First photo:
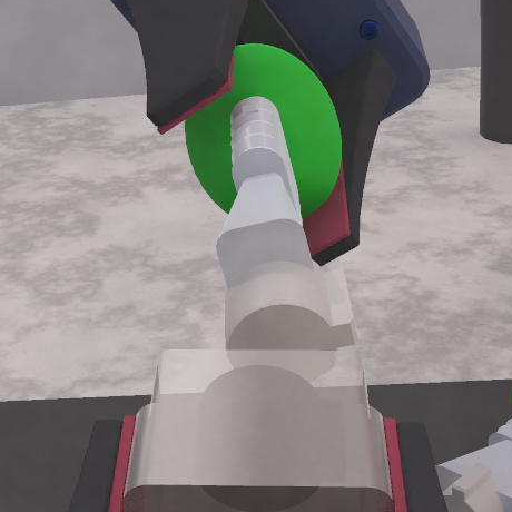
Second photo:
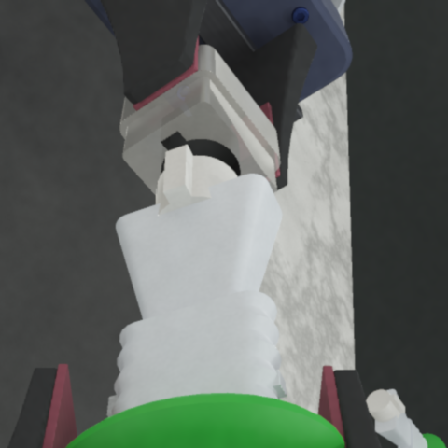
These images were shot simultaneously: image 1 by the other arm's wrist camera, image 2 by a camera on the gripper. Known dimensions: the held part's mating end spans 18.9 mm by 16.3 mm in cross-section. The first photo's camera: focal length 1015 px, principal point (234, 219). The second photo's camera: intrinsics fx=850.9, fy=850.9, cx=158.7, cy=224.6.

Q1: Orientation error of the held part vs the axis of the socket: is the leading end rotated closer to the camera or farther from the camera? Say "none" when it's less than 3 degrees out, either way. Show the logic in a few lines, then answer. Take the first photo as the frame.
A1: Leading end at (282, 348)
50 mm back along its center line: (267, 177)
If it were straight, that would be at (280, 168)
The difference has a component of 9.0 px farther from the camera
At about 4.66 px/mm, that's 9.0 / 4.66 = 1.9 mm
Its back end leans asin(1.9 / 50) = 2° that way, so its leading end points closer to the camera
Final answer: none
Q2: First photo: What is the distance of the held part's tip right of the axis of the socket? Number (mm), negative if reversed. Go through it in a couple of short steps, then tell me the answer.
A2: Leading end at (282, 348), socket at (260, 411)
Gap along the axis ≈ 10.9 mm
Pushed straight in, it lands at (282, 401)
Its miss has a component of 22.0 px right
Scale that way ≈ 7.46 px/mm
Offset = 22.0 / 7.46 = 2.9 mm
Final answer: +2.9
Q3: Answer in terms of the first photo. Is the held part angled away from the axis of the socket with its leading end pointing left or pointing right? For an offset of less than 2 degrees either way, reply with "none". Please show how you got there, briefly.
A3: Leading end at (282, 348)
50 mm back along its center line: (267, 177)
If it were straight, that would be at (280, 168)
The difference has a component of 13.4 px left
At about 5.44 px/mm, that's 13.4 / 5.44 = 2.5 mm
Its back end leans asin(2.5 / 50) = 3° that way, so its leading end points right
Final answer: right
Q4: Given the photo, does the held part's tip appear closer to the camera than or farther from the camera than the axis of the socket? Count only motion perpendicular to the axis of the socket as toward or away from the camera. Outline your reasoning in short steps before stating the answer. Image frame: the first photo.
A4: The first photo: leading end at (282, 348), socket at (260, 411)
The second photo: leading end at (198, 188), socket at (200, 173)
Let g be the gap along the axis, d the offset away from the first photo's camera, and s the offset to the right in the first photo
s ≈ 2.9 mm
In the first photo it looks 8.9 mm out along the axis: 0.7 g - 0.72 d + 0.01 s = 8.9
In the second photo it looks 2.9 mm out along the axis: 0.53 g + 0.5 d - 0.69 s = 2.9
Solving: g = 10.9 mm, d = -1.7 mm
Final answer: closer
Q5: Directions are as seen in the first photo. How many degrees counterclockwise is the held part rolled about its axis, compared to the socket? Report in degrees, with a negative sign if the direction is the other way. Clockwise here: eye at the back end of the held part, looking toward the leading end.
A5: -13
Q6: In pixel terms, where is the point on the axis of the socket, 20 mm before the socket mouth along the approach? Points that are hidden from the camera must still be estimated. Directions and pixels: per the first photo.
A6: (262, 316)
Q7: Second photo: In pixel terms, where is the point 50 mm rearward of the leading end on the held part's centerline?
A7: (195, 389)
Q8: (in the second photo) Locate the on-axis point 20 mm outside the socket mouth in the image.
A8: (200, 230)
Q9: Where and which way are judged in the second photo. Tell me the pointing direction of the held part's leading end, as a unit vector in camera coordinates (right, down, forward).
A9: [0.04, -0.63, 0.78]
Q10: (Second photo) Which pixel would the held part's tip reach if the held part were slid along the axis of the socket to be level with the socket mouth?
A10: (198, 159)
